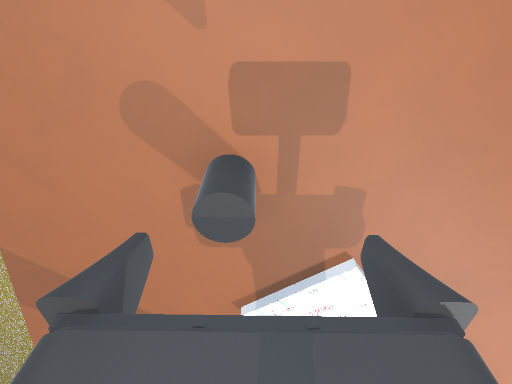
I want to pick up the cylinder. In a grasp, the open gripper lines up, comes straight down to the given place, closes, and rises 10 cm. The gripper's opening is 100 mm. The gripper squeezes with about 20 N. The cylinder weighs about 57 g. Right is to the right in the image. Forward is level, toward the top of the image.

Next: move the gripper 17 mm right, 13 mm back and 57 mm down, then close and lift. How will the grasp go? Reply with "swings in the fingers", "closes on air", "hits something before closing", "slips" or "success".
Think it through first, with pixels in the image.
Open fingertips: [207, 198] and [356, 200]
Their height above the table: 33 mm
Way in: a finger hits the cylinder at [202, 208].
Answer: hits something before closing
